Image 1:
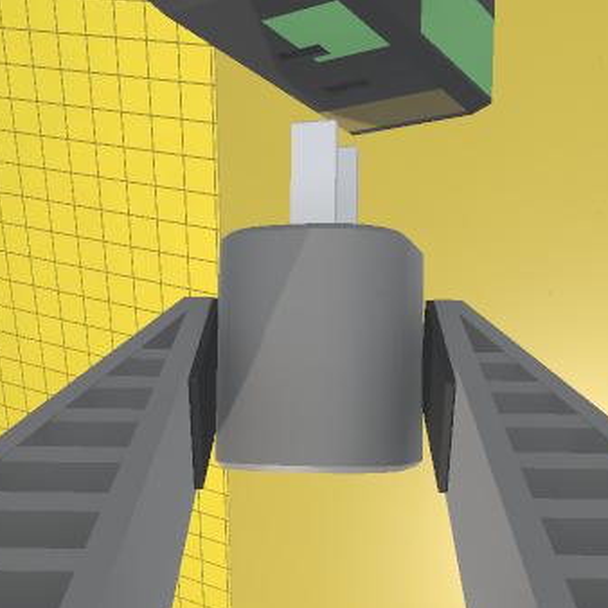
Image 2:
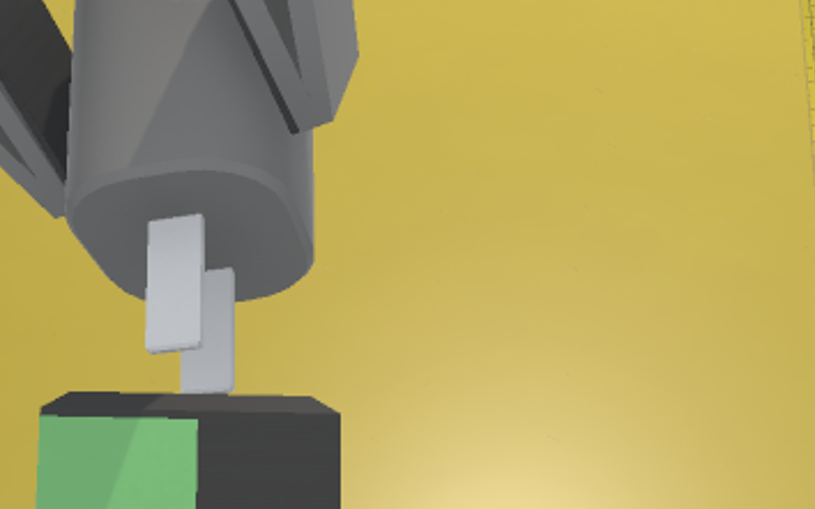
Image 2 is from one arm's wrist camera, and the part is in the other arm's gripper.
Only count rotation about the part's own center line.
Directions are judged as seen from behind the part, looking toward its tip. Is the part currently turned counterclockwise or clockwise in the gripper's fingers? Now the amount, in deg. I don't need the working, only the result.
Counterclockwise, 15 deg

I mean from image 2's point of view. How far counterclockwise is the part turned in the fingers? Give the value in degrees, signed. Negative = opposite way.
-15
